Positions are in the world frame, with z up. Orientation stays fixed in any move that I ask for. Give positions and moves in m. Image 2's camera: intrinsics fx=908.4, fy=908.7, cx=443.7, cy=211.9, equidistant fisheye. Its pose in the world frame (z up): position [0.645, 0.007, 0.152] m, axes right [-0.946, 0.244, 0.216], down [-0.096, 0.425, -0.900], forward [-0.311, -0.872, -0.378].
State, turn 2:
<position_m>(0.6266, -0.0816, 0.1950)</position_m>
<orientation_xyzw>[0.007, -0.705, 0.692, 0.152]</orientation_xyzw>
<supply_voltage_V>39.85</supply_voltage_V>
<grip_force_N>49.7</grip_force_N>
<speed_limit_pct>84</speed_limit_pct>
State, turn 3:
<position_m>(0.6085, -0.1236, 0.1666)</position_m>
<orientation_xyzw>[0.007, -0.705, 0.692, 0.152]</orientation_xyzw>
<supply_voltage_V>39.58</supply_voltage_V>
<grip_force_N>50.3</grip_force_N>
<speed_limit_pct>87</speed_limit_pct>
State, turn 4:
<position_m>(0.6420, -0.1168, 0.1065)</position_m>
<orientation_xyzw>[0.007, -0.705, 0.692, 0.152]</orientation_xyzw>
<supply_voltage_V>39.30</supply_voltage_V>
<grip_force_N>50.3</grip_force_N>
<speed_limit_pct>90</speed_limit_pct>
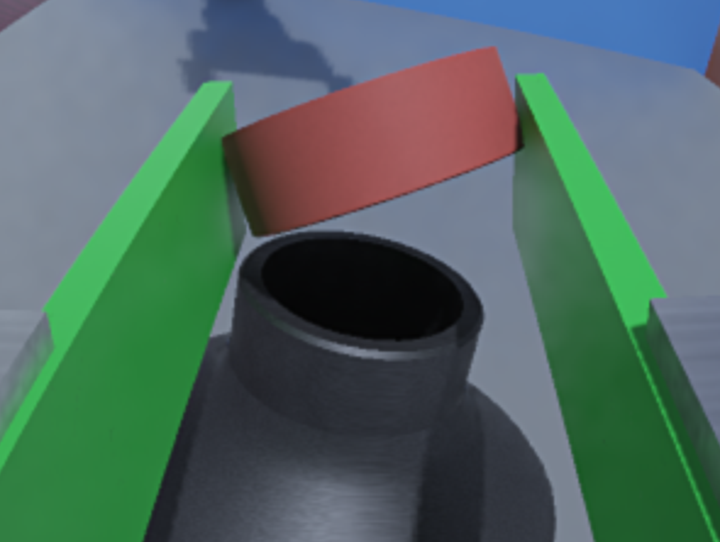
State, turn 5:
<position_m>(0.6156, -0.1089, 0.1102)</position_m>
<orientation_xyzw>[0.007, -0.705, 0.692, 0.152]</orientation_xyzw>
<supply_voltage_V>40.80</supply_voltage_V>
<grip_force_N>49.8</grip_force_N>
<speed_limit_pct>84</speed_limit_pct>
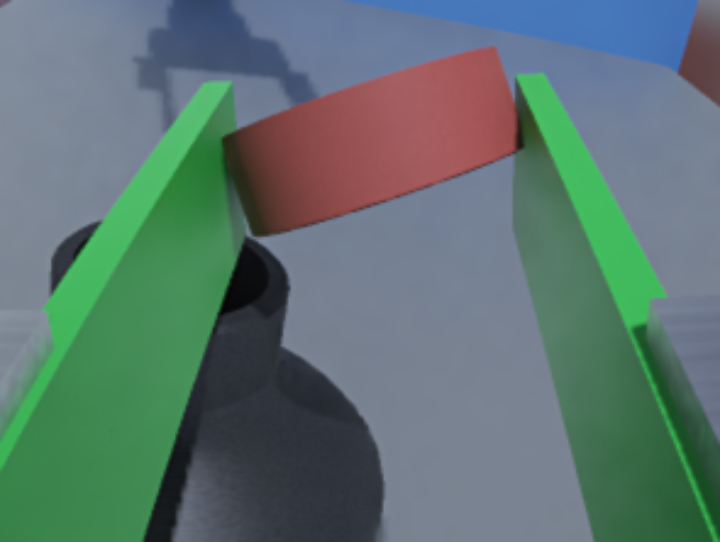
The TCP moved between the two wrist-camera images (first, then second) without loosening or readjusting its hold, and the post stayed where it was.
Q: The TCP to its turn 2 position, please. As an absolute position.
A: (0.6266, -0.0816, 0.1950)
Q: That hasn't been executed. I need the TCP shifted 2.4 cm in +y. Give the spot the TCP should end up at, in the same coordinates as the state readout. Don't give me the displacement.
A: (0.6156, -0.0849, 0.1102)
